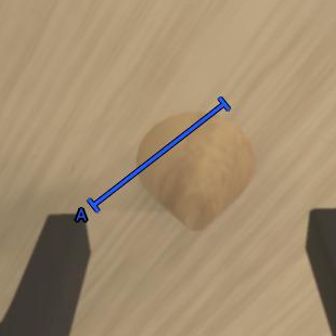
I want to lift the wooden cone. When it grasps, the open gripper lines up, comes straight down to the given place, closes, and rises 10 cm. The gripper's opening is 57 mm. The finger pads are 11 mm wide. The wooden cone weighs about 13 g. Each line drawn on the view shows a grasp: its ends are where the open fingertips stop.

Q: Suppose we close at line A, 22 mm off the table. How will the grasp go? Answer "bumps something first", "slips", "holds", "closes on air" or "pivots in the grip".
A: closes on air
